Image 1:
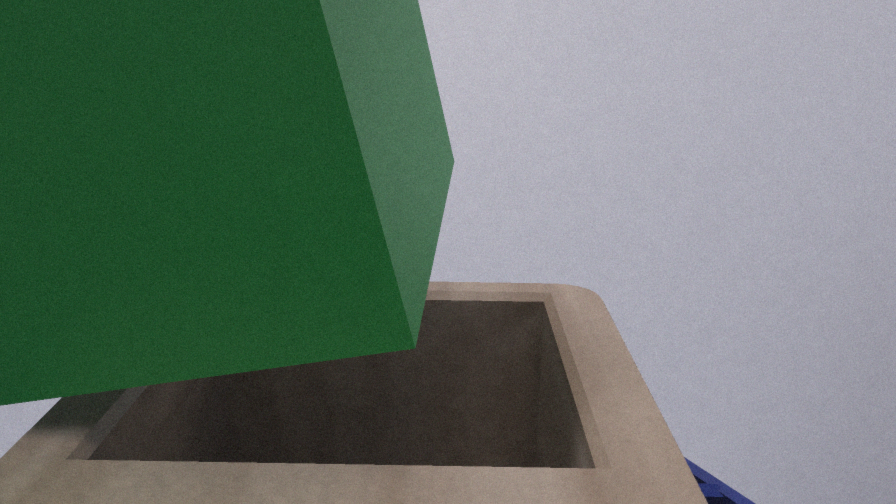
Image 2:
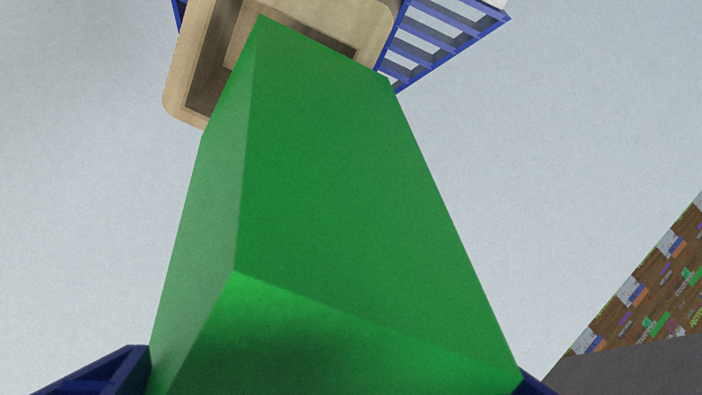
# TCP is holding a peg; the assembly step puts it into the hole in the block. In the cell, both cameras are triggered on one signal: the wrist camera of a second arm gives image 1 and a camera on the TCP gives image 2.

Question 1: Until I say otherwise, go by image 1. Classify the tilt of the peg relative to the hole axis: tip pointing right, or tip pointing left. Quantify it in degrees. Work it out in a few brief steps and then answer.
Tip at x=247, y=265
20 mm back along its center line: x=181, y=80
If it were straight, that would be at x=237, y=69
The difference has a component of 54.0 px left
At about 10.75 px/mm, that's 54.0 / 10.75 = 5.0 mm
Its rear end leans asin(5.0 / 20) = 14° that way, so its tip points right
So: right, 14 degrees
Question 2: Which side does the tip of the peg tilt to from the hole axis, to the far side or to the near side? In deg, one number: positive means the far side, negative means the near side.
8
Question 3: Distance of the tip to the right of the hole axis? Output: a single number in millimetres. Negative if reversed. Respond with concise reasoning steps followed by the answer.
Tip at x=247, y=265, hole at x=365, y=356
Gap along the axis ≈ 10.8 mm
Pushed straight in, it lands at x=252, y=361
Its miss has a component of 113.3 px left
Scale that way ≈ 9.32 px/mm
Offset = 113.3 / 9.32 = 12.2 mm
So: -12.2
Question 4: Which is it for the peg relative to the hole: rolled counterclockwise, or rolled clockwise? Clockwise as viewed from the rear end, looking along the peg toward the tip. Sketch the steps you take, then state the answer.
Across its tip, its midline runs from x=70, y=293 to x=439, y=234
Matched to the hole, that would run from x=62, y=302 to x=440, y=226
So it's rolled about 5° clockwise
So: clockwise
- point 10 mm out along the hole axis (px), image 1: x=364, y=269
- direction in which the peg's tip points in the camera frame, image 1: [0.21, 0.88, 0.42]
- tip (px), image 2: x=293, y=107
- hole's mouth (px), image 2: x=265, y=80
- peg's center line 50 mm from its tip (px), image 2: x=298, y=185
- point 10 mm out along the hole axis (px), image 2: x=255, y=93
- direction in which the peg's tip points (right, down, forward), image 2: [-0.09, -0.48, 0.87]
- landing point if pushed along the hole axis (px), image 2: x=302, y=92
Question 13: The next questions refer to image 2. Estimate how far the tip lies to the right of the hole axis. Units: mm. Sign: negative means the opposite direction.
11.8
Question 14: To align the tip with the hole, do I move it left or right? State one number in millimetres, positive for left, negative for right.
11.8
